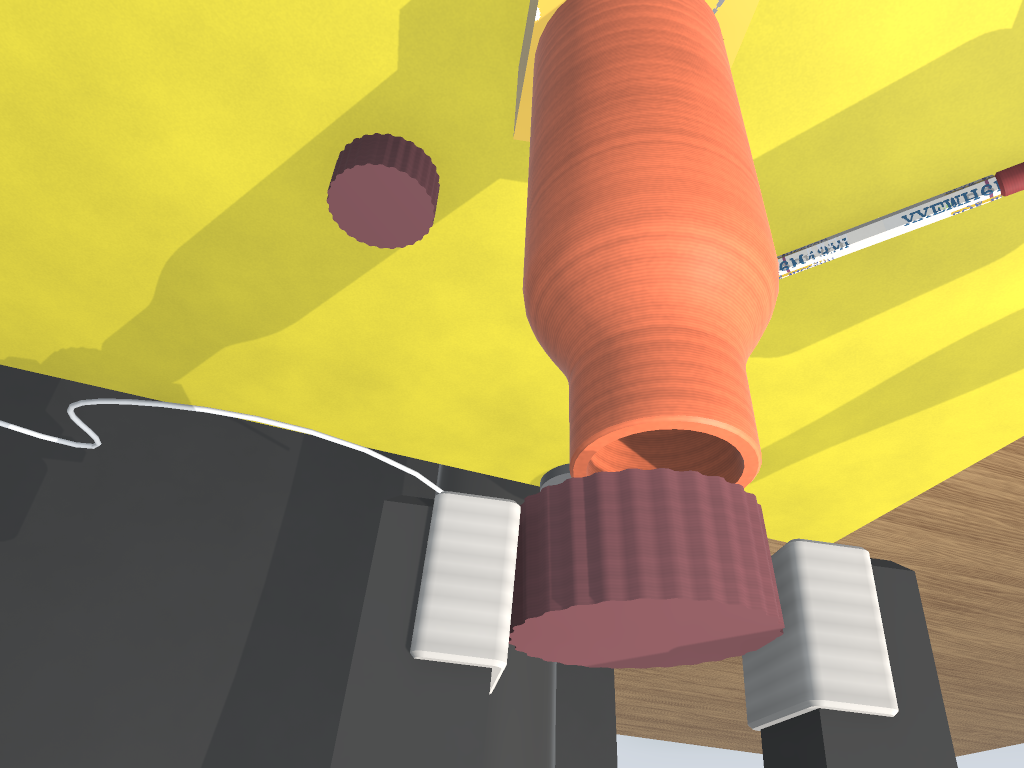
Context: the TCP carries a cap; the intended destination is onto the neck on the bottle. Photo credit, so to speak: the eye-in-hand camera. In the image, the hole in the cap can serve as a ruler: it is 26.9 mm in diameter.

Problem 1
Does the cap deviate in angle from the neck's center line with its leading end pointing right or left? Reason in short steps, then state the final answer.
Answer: Leading end at (632, 523)
10 mm back along its center line: (639, 602)
If it were straight, that would be at (636, 600)
The difference has a component of 2.3 px right
At about 8.52 px/mm, that's 2.3 / 8.52 = 0.3 mm
Its tail end leans asin(0.3 / 10) = 2° that way, so its leading end points left
=> Left
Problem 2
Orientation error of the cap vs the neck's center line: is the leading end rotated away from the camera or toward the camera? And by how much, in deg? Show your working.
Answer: If it were straight, the cap would be seen about 64° from end-on
It's seen about 68° from end-on
Its tail end leans 68 - 64 = 4° away from the camera, so its leading end points toward the camera
=> Toward, 4 degrees
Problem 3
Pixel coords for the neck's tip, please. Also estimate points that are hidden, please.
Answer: (664, 471)
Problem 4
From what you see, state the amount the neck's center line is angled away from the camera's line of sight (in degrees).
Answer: 60 degrees
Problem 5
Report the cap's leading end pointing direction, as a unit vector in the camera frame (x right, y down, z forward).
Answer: [0.01, -0.84, 0.55]
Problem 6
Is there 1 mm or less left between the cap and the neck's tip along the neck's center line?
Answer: No
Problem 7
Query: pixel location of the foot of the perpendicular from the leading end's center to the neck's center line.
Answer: (669, 530)
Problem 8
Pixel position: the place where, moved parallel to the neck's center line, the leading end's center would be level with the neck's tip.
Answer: (629, 465)
